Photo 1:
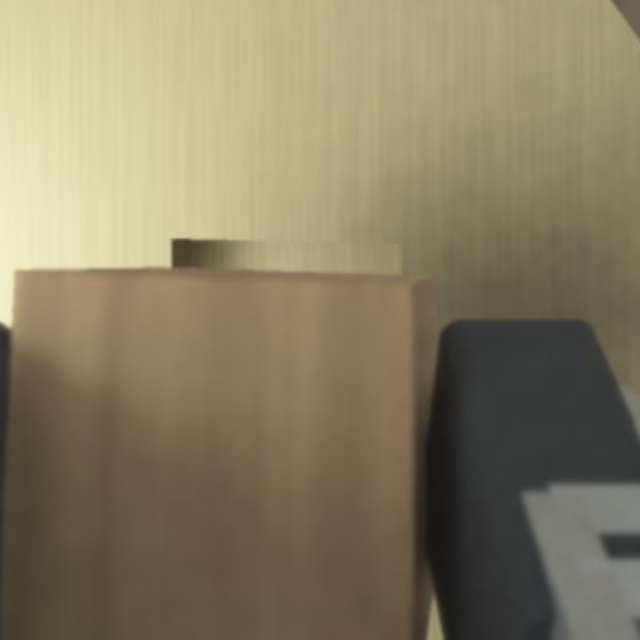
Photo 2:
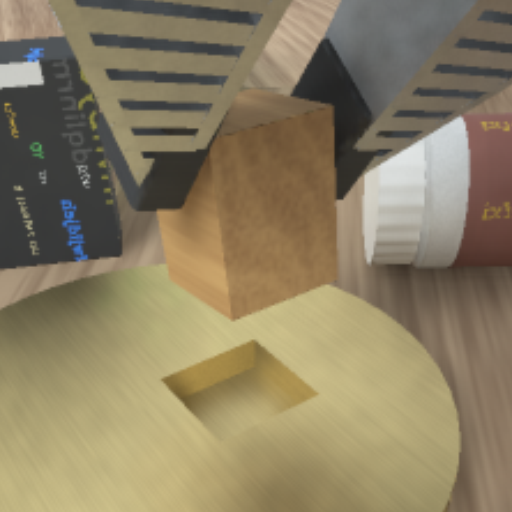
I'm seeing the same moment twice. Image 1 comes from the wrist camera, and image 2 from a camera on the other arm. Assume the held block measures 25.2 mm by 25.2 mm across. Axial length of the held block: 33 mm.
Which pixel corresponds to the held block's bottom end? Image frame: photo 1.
[290, 415]
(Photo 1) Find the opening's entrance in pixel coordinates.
[283, 358]
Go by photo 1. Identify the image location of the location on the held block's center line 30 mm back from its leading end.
[209, 482]
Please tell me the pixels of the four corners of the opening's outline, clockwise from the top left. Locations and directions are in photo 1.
[170, 238], [401, 244], [402, 486], [170, 468]
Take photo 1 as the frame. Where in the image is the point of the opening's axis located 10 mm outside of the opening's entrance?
[265, 379]
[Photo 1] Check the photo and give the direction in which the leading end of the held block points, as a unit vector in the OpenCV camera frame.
[0.22, 0.13, 0.97]
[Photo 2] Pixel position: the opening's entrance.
[238, 386]
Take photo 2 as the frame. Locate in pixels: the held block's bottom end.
[251, 280]
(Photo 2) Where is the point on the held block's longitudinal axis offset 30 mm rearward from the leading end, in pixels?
[234, 126]
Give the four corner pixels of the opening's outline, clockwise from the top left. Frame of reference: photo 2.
[160, 379], [254, 339], [319, 394], [219, 442]
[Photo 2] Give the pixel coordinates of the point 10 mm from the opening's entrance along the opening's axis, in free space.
[235, 351]
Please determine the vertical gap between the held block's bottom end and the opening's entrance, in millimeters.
25 mm
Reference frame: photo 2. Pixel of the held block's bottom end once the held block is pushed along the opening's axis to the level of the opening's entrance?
[256, 376]
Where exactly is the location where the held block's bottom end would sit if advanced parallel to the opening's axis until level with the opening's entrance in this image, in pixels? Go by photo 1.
[331, 356]
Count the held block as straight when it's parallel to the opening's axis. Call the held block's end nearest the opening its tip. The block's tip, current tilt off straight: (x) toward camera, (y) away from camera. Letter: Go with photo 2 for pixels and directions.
x
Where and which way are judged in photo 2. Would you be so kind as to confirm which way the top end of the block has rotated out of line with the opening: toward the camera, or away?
Away
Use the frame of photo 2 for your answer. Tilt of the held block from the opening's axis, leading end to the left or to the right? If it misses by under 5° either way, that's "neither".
neither
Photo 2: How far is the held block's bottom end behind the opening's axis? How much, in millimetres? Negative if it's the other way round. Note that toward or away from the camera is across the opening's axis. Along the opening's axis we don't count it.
3
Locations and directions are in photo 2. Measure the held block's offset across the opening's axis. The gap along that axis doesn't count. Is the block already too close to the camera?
No
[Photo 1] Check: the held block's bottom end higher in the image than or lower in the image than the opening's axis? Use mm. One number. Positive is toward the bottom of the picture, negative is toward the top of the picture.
-1
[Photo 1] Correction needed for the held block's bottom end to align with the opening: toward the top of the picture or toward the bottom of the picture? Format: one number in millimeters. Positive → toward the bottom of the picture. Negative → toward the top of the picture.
1
